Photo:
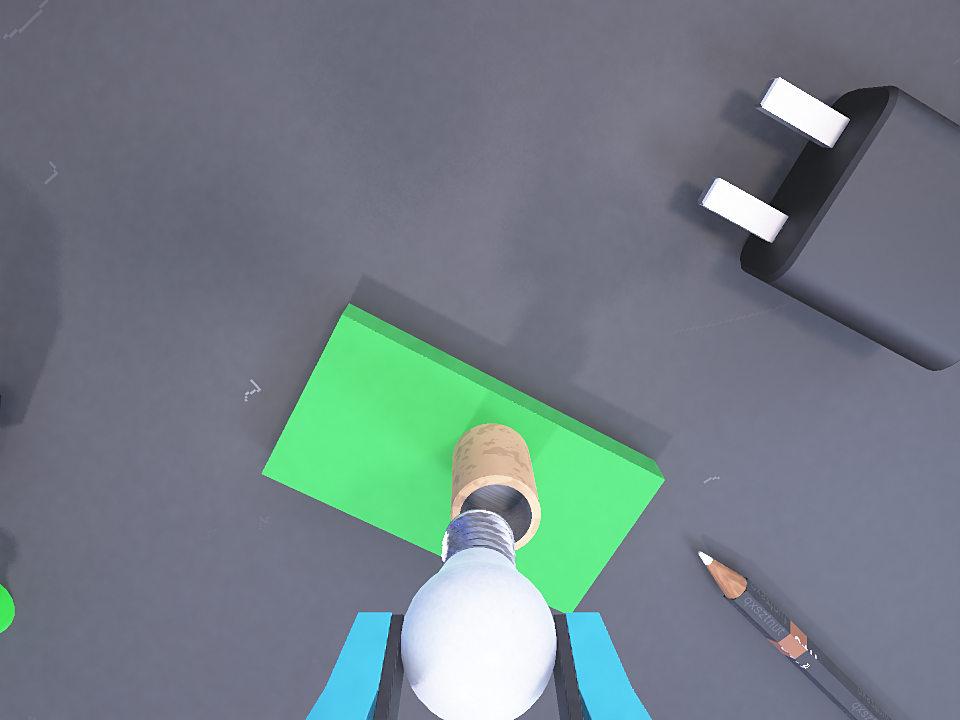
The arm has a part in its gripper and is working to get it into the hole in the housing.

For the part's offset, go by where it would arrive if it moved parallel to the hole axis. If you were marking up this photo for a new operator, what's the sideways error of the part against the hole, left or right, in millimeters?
Left, 3.7 mm
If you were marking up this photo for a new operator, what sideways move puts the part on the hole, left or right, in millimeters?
Right, 3.7 mm
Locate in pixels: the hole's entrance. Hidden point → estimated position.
(495, 516)
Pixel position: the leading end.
(478, 538)
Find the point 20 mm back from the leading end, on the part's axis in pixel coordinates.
(478, 603)
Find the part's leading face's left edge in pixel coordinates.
(444, 539)
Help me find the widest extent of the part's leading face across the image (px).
68
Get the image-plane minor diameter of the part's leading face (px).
59
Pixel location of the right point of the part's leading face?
(512, 536)
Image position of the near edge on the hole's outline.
(494, 484)
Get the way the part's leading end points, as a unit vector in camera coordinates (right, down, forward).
[0.00, -0.32, 0.95]
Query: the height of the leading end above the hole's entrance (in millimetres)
8.1
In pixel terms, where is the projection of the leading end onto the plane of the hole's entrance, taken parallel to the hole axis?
(477, 516)
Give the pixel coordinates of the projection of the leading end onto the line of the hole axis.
(497, 538)
